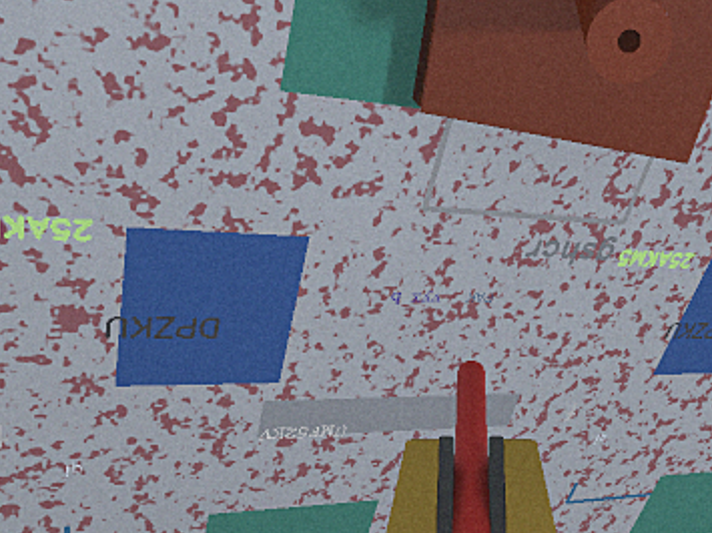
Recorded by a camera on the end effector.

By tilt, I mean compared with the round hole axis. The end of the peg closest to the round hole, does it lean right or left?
It leans left.
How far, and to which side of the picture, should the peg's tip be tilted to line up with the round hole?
3° to the right
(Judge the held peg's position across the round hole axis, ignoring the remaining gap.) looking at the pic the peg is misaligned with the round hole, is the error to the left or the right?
to the left
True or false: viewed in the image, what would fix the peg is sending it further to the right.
True
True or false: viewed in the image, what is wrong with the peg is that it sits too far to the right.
False
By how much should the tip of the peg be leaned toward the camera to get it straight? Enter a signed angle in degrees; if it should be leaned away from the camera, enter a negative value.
14°
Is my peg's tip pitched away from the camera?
Yes.
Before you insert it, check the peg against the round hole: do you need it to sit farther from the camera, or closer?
Closer
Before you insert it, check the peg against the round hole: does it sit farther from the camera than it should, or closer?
Farther
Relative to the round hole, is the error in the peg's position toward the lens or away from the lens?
Away from the lens
